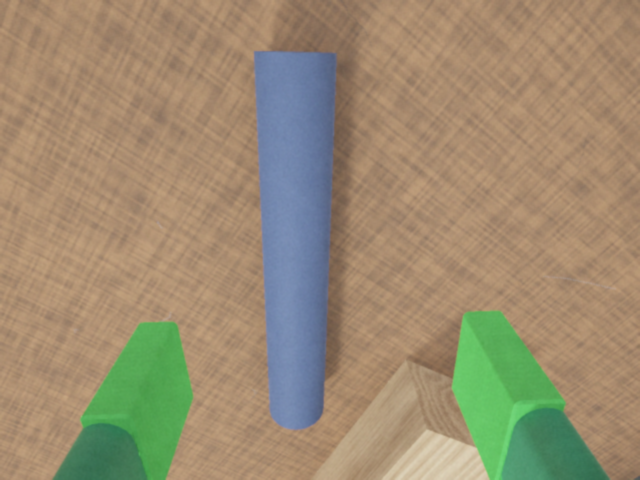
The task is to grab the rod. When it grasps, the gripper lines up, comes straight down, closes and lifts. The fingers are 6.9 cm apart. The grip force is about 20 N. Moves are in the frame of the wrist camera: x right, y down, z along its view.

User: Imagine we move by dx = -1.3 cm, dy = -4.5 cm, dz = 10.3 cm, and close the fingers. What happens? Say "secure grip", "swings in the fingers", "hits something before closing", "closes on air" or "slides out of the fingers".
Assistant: secure grip

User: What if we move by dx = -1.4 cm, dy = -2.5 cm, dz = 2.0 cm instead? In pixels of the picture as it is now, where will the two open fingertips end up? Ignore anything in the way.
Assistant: [162, 259] and [388, 251]

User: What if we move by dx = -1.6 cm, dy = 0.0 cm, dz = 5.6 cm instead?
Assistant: [193, 318] and [368, 313]
